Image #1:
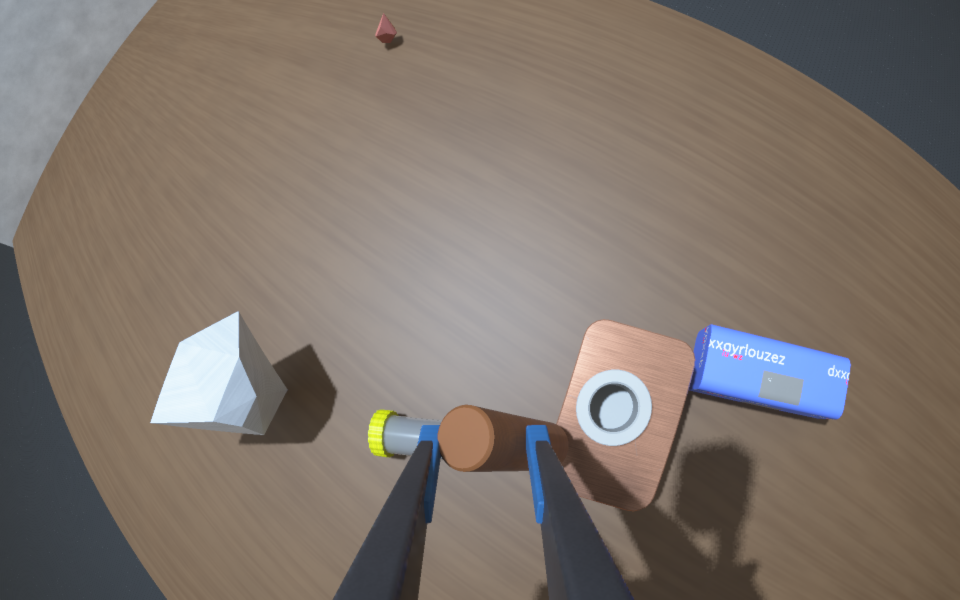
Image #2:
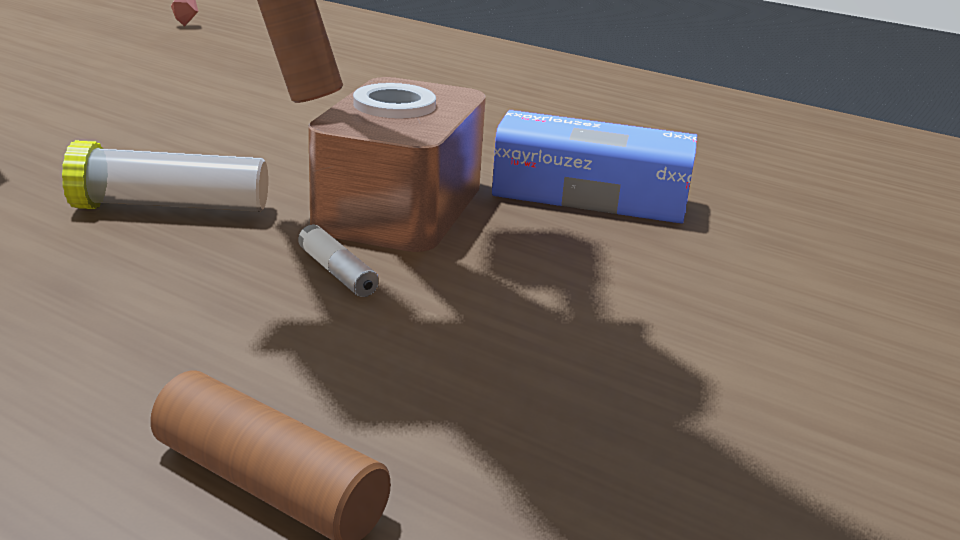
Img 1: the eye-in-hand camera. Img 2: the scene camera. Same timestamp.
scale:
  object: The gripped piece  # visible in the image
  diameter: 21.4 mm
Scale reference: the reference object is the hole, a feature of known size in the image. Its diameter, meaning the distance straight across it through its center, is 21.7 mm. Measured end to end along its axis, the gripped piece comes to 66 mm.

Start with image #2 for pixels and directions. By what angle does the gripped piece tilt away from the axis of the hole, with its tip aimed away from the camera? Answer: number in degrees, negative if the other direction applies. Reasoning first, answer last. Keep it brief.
If it were straight, the gripped piece would be seen about 73° from end-on
It's seen about 83° from end-on
Its tail end leans 83 - 73 = 10° further from the camera, so its tip points nearer to the camera
=> -10
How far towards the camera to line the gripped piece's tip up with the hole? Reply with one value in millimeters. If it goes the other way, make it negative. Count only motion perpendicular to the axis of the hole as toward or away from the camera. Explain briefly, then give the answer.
Tip at (318, 95), hole at (394, 94)
Gap along the axis ≈ 3.5 mm
Pushed straight in, it lands at (318, 103)
Its miss has a component of 10.8 px nearer to the camera
Scale that way ≈ 0.76 px/mm
Offset = 10.8 / 0.76 = 14.2 mm
=> -14.2
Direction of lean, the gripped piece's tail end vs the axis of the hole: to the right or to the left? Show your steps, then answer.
Tip at (318, 95)
30 mm back along its center line: (293, 19)
If it were straight, that would be at (317, 18)
The difference has a component of 24.7 px to the left
At about 2.66 px/mm, that's 24.7 / 2.66 = 9.3 mm
Its tail end leans asin(9.3 / 30) = 18° that way, so its tip points to the right
=> left
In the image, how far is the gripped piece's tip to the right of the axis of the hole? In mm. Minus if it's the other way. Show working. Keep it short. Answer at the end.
Tip at (318, 95), hole at (394, 94)
Gap along the axis ≈ 3.5 mm
Pushed straight in, it lands at (318, 103)
Its miss has a component of 76.5 px to the left
Scale that way ≈ 2.49 px/mm
Offset = 76.5 / 2.49 = 30.7 mm
=> -30.7
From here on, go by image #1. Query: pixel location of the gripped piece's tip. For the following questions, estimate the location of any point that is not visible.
(546, 446)
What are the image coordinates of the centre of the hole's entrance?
(614, 407)
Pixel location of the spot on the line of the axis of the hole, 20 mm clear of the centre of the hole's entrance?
(617, 409)
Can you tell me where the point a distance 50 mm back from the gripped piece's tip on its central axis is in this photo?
(488, 440)
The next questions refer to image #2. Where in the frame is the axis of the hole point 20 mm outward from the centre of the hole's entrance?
(396, 46)
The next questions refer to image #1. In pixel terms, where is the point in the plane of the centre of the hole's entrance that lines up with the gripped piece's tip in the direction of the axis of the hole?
(547, 445)
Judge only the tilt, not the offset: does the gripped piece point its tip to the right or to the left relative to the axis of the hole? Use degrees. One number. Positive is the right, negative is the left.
19
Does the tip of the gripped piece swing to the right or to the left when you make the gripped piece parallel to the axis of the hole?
left
